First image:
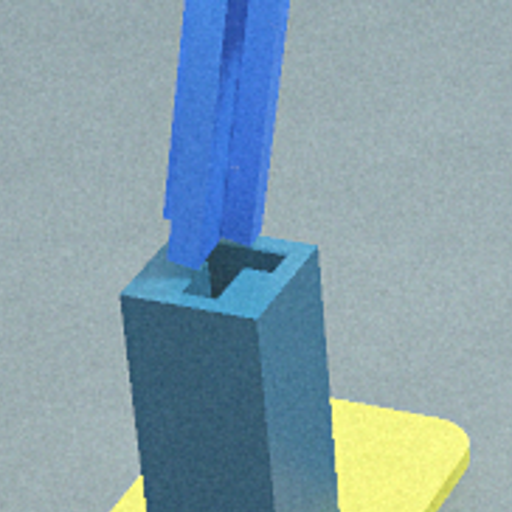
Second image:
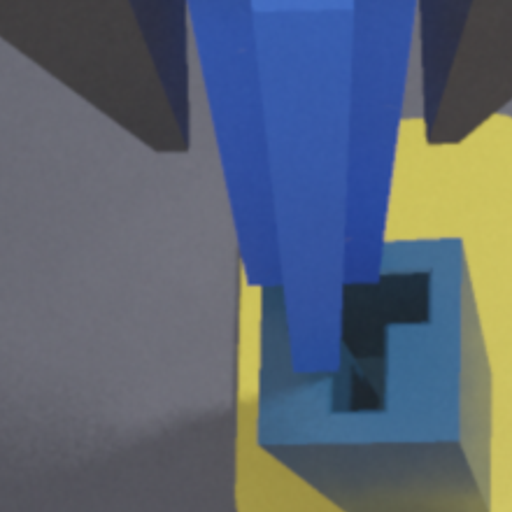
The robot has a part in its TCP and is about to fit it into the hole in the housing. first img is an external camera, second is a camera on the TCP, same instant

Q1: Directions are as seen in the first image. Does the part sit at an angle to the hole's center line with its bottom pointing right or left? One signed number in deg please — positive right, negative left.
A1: -10
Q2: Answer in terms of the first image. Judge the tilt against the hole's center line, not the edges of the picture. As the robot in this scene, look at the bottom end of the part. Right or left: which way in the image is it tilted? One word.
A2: left
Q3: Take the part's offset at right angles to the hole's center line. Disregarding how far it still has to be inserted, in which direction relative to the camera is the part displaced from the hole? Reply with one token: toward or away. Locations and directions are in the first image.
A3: away
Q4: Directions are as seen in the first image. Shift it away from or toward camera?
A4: Toward
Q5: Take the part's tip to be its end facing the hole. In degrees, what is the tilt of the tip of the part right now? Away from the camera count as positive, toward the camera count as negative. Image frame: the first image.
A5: +6°
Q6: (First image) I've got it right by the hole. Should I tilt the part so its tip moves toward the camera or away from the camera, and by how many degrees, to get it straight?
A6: Tip toward the camera, 6°
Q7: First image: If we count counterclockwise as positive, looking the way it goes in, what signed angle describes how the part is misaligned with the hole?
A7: 3°
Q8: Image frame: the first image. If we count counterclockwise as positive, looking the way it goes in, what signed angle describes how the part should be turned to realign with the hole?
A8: -3°
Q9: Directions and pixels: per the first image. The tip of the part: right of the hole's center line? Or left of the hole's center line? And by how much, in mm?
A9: Left, 3.0 mm
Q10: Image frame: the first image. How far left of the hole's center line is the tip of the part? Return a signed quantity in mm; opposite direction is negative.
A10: 3.0
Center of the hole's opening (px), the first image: (219, 269)
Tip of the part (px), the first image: (200, 240)
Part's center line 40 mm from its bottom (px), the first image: (220, 59)
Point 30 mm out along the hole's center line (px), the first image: (205, 126)
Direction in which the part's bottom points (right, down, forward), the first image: [-0.18, 0.74, 0.65]
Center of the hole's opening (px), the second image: (358, 341)
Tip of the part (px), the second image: (313, 306)
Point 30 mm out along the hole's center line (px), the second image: (311, 263)
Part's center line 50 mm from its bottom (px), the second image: (307, 134)
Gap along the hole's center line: 2.8 mm
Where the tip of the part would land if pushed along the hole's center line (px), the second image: (318, 313)
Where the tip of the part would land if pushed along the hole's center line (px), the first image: (201, 253)
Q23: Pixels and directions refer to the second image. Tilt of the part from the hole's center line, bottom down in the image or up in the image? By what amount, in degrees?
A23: Up, 1°
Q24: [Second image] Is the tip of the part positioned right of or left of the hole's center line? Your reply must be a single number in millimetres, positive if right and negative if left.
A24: -5.6
